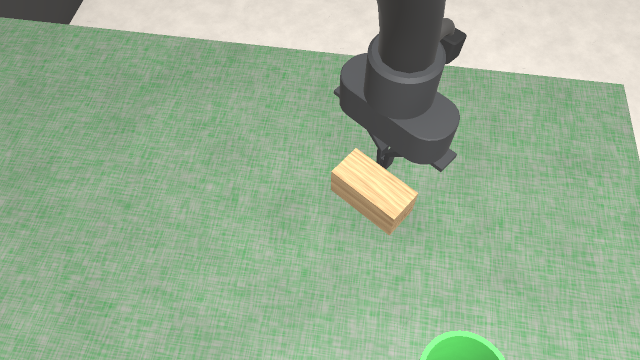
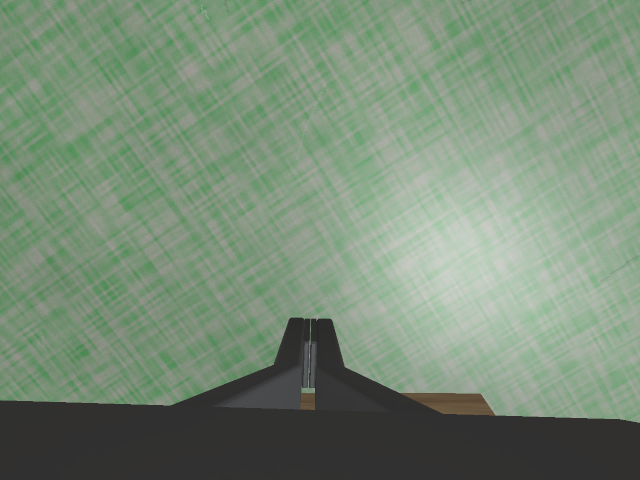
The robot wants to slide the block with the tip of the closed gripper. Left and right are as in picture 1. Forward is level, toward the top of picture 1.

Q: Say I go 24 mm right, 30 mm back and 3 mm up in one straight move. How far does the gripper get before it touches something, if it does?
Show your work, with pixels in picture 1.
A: Path of the gripper's tip: [384, 163] to [408, 186]
Height above the table: 7 mm to 10 mm
Nothing is in the way.
Answer: All the way
